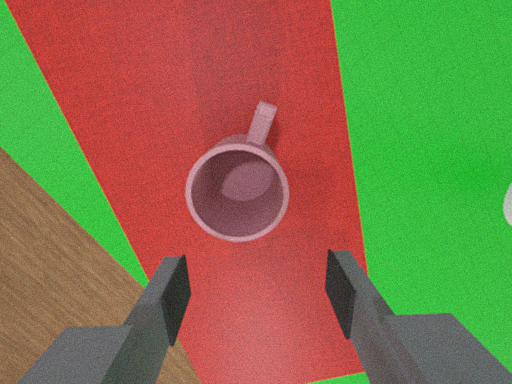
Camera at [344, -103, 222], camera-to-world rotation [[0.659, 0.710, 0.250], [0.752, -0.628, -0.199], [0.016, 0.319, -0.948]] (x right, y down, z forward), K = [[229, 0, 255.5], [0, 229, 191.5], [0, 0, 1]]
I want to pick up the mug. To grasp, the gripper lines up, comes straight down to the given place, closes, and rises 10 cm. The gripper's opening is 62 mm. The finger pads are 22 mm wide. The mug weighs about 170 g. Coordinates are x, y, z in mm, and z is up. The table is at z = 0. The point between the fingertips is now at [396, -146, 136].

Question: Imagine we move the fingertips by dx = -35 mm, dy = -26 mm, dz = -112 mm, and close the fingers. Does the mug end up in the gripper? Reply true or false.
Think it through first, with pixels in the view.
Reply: Open fingertips: [172, 183] and [241, 181]
Their height above the table: 24 mm
Way in: clear.
The fingers overlap it by 53 mm from their tips.
Width at the pads: 8 mm
Once gripped, the pads press on it about 5° from head-on.
Weight: about 170 g
Center of mass: [242, 172], 36 mm horizontally from the middle of where it's gripped
The pads can hold that.
Answer: true

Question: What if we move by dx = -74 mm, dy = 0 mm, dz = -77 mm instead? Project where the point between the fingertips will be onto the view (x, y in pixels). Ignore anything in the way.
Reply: [184, 132]
